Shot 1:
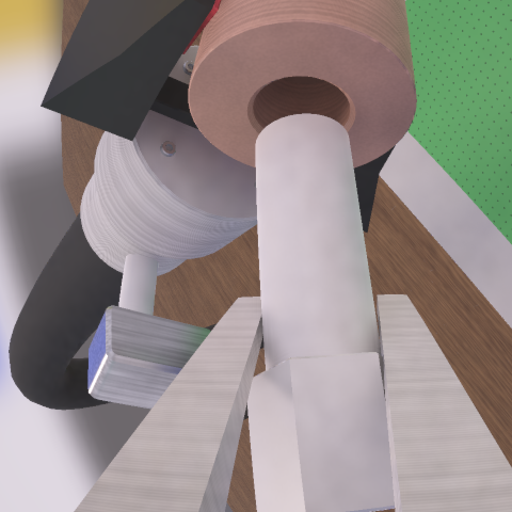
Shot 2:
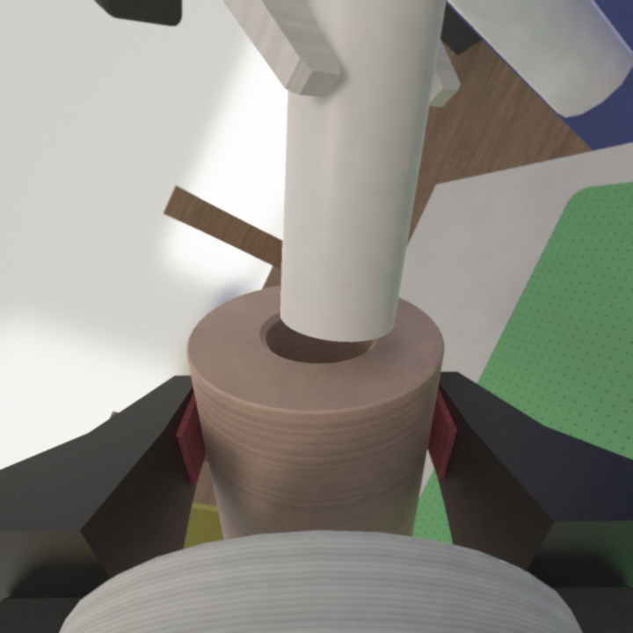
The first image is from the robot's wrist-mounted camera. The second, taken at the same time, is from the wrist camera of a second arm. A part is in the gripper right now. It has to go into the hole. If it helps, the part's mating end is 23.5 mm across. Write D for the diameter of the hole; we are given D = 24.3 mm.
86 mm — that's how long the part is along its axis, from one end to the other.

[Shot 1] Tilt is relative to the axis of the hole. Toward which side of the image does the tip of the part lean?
Left

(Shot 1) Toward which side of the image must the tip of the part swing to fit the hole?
Right

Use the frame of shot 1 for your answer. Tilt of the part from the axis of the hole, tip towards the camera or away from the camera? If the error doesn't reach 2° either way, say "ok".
ok

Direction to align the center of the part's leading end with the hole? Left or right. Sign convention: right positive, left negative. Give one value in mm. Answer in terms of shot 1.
-0.8

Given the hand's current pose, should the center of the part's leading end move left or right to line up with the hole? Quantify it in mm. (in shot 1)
0.8 mm left

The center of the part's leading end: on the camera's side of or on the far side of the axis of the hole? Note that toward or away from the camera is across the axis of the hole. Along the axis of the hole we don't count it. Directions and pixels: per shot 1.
far side

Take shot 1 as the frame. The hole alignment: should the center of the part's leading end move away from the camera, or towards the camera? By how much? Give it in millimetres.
5.5 mm towards

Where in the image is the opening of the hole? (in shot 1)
[301, 114]

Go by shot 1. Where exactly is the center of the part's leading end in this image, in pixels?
[302, 145]

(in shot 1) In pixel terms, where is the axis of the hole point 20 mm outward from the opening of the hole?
[297, 180]

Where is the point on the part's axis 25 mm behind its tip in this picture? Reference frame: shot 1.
[310, 232]

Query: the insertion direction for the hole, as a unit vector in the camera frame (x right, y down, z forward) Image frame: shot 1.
[-0.03, -0.89, 0.45]

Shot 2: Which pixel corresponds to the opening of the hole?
[319, 329]

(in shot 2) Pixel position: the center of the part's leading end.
[337, 316]

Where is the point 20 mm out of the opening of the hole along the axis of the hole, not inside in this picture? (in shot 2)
[318, 242]

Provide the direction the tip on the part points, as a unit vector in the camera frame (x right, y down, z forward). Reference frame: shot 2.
[-0.07, 0.93, 0.36]

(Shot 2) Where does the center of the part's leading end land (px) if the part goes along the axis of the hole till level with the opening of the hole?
[336, 338]

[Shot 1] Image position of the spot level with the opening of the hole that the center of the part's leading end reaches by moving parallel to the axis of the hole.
[303, 128]

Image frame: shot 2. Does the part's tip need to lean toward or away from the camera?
It needs to lean away from the camera.

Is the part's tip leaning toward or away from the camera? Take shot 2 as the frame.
It's leaning toward the camera.
